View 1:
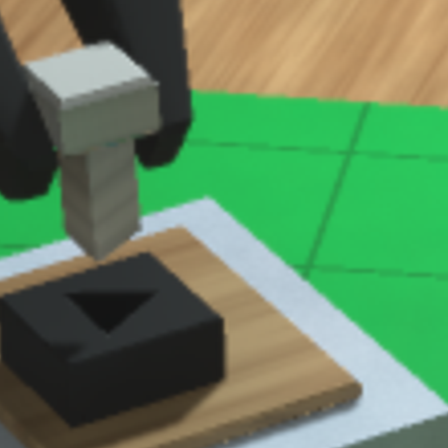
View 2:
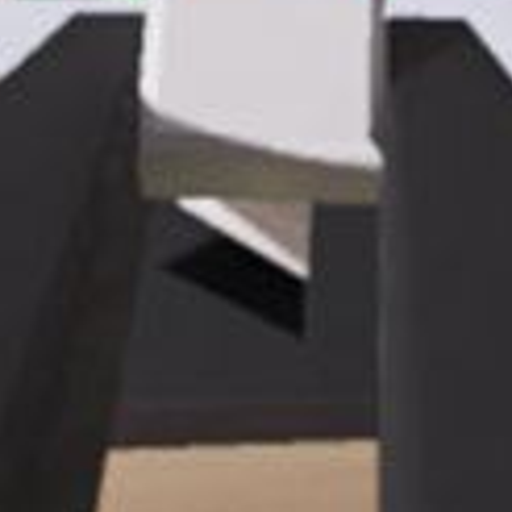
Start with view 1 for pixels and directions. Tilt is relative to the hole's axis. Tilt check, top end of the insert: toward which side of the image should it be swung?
Right
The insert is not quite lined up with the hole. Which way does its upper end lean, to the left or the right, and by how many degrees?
To the left, 2°
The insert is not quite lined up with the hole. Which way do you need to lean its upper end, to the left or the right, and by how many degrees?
To the right, 2°
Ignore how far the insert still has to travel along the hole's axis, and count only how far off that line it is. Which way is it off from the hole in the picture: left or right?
Left
